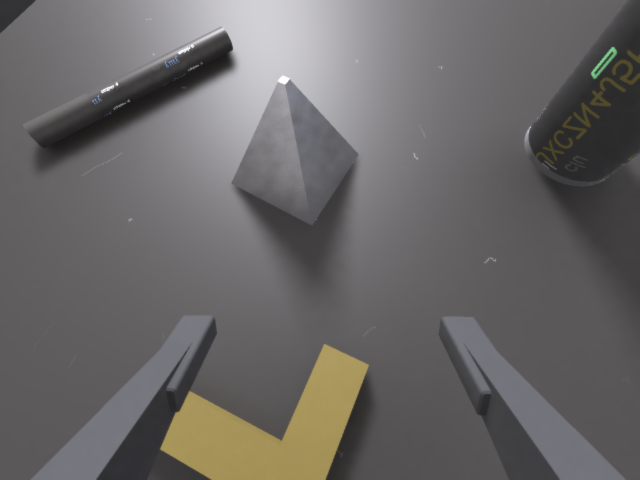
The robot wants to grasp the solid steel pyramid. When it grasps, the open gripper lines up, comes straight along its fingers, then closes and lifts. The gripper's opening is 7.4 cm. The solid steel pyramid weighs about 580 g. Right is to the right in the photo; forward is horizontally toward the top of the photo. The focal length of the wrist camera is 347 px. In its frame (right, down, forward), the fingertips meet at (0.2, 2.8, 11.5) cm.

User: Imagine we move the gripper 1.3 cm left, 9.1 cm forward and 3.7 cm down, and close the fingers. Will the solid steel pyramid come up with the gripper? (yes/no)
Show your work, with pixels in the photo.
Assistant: Open fingertips: (232, 166) and (369, 165)
Their height above the table: 2.1 cm
Way in: clear.
The fingers overlap it by 1.2 cm from their tips.
They meet a corner or a slope.
That's too steep for friction to hold.
Answer: no

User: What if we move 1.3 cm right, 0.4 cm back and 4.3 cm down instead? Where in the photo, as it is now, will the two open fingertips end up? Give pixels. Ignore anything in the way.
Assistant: (273, 350) and (441, 351)

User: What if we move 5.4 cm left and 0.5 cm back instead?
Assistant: (50, 342) and (273, 343)

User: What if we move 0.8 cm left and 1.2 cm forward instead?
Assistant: (196, 289) and (409, 290)

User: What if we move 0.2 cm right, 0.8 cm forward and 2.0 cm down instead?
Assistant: (239, 313) and (426, 314)

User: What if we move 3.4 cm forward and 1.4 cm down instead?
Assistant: (236, 247) and (417, 247)

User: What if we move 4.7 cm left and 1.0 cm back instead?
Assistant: (68, 356) and (295, 358)
